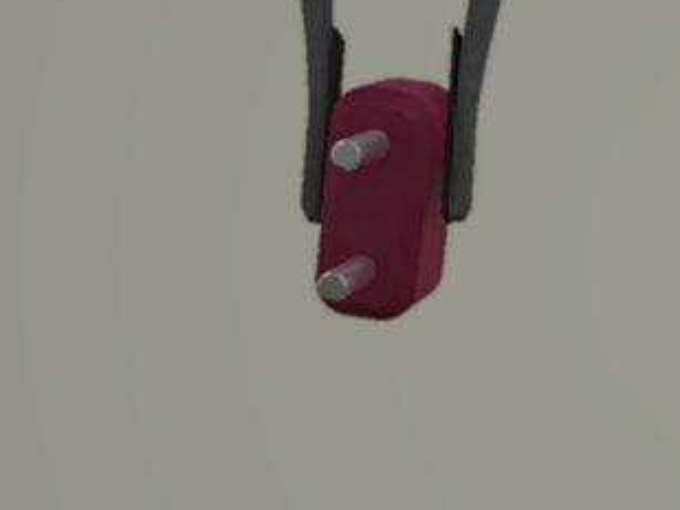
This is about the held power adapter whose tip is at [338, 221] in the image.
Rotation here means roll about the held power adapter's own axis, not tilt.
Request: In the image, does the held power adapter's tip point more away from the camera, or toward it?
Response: Toward
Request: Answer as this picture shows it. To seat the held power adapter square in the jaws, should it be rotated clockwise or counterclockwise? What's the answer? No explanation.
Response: Counterclockwise
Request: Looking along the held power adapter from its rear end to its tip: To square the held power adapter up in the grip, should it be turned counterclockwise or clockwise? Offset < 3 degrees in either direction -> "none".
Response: Clockwise
